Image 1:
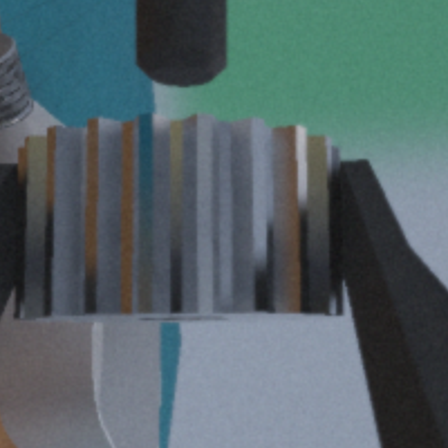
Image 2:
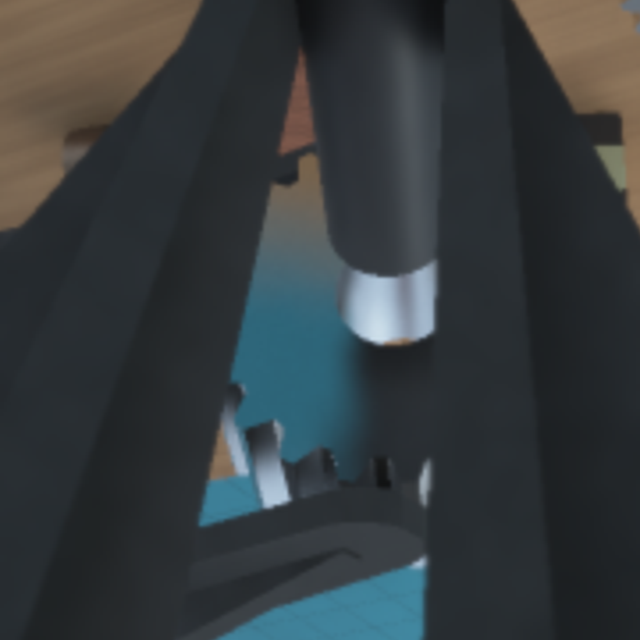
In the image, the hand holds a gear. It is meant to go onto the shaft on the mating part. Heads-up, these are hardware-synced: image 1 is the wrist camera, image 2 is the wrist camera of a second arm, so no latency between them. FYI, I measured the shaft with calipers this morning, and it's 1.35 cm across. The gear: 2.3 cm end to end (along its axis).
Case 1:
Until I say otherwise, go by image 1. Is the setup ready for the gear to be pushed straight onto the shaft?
Yes. It's lined up and straight, so guide it straight on.
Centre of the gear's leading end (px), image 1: (181, 156)
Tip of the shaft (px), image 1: (181, 76)
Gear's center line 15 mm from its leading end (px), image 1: (181, 259)
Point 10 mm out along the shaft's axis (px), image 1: (182, 143)
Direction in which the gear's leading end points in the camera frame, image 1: [-0.01, -0.99, 0.14]
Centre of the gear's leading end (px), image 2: (395, 290)
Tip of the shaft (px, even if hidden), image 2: (390, 233)
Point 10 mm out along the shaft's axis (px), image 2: (394, 282)
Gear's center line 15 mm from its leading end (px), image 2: (400, 354)
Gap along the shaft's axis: 12 mm
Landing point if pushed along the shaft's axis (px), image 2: (390, 232)
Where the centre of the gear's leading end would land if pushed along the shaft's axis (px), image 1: (181, 76)
